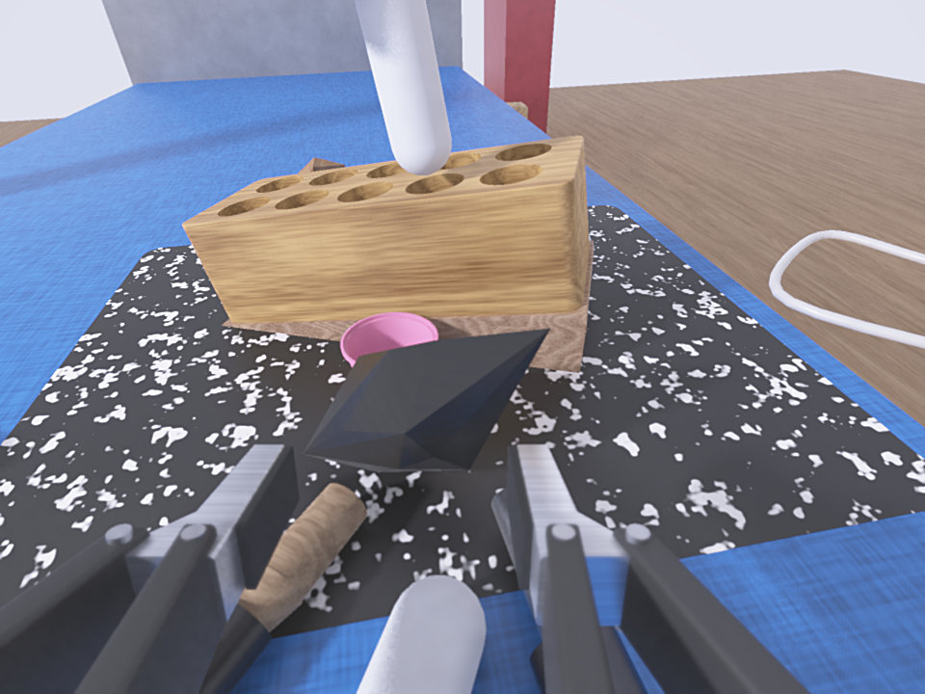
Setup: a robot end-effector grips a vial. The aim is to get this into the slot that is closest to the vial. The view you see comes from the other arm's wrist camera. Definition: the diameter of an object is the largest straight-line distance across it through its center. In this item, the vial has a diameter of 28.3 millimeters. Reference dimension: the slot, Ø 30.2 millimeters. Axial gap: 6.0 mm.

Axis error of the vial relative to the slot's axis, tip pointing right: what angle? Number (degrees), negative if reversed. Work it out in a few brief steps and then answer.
Tip at (428, 173)
50 mm back along its center line: (402, 56)
If it were straight, that would be at (402, 56)
The difference has a component of 0.1 px left
At about 2.32 px/mm, that's 0.1 / 2.32 = 0.0 mm
Its rear end leans asin(0.0 / 50) = 0° that way
Answer: 0
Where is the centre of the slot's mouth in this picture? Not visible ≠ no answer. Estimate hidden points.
(434, 183)
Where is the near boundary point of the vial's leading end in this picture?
(428, 174)
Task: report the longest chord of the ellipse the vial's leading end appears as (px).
12 px
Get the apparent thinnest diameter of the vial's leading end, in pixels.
3 px
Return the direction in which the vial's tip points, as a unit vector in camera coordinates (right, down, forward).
[0.19, 0.82, 0.54]
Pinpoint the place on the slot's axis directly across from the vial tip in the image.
(432, 171)
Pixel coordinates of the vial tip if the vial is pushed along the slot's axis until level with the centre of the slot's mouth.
(430, 185)
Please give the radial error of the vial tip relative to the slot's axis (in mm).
3.5 mm
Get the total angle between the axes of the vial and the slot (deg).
0°
